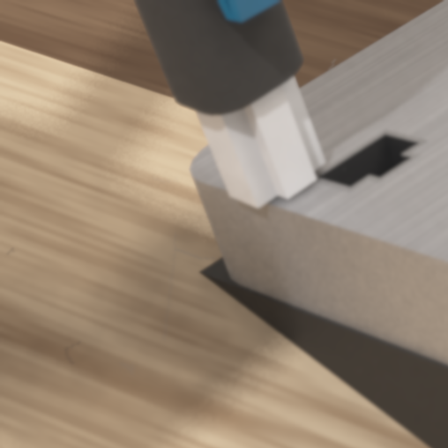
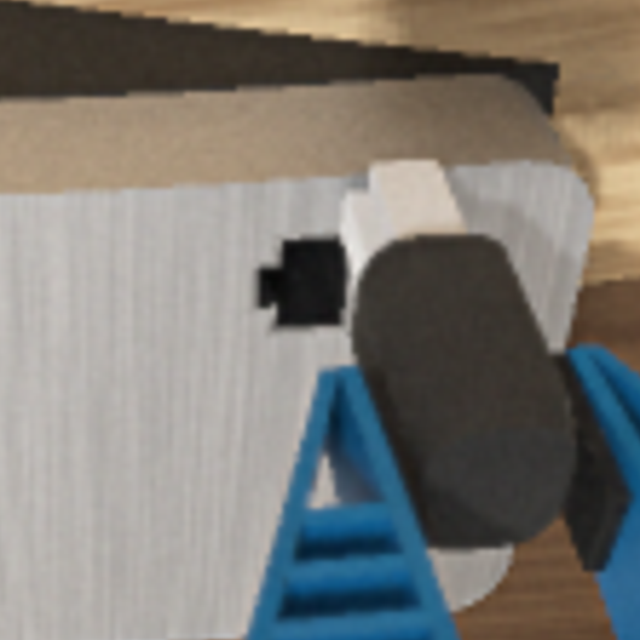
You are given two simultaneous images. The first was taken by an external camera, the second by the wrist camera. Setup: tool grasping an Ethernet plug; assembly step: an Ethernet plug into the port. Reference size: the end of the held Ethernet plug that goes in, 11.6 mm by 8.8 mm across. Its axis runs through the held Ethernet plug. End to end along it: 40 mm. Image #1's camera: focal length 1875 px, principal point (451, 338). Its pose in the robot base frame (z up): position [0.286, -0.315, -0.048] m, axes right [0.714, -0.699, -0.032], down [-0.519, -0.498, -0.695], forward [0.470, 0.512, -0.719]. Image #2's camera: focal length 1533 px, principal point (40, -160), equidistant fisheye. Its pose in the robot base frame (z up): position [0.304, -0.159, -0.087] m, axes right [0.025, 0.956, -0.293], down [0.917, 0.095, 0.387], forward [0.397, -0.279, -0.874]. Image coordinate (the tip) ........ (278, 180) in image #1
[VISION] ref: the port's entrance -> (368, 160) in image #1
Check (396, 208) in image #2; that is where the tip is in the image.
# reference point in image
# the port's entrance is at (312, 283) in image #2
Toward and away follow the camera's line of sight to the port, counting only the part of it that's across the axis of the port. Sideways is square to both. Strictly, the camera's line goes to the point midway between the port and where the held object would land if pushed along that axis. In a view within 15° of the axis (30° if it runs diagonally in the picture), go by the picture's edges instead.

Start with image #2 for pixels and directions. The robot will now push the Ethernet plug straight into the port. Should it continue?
Not yet. Swing the Ethernet plug's tail end 3° away from the camera, pivoting on its tip. Turn it 2° counterclockwise, as seen from its tail end. Shift the Ethernet plug 10 mm left and 6 mm away from the camera. Then slide it straight in.
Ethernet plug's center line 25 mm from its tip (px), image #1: (213, 12)
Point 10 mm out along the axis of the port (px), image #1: (346, 92)
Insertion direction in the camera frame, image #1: [0.26, 0.82, 0.51]
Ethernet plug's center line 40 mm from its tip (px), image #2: (494, 489)
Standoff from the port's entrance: 1 mm
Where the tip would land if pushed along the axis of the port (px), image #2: (395, 205)
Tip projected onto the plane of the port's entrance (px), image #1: (279, 184)

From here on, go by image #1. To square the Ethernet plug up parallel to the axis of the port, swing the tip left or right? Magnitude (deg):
Left, 1°
